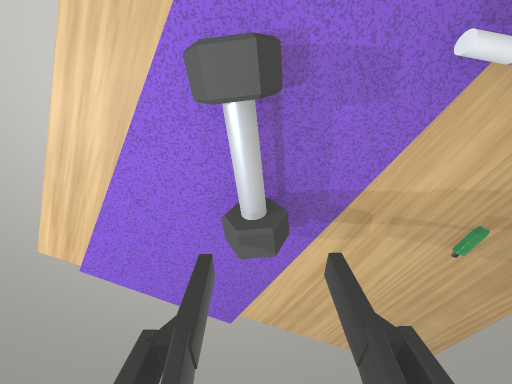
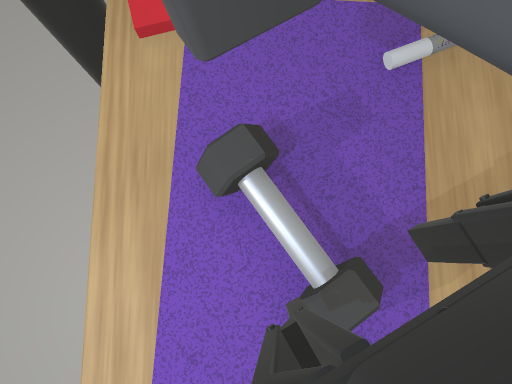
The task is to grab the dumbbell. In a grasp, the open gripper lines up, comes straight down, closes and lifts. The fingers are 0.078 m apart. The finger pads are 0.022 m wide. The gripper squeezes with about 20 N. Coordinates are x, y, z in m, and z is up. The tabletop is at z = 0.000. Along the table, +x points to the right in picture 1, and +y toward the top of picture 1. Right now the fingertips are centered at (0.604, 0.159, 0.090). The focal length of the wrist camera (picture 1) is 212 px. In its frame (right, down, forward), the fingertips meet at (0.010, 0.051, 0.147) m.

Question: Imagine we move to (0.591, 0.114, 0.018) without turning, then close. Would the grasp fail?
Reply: Yes

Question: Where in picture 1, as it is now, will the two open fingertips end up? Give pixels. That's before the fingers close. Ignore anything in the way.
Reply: (216, 243) and (287, 242)

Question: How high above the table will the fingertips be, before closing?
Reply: 0.018 m
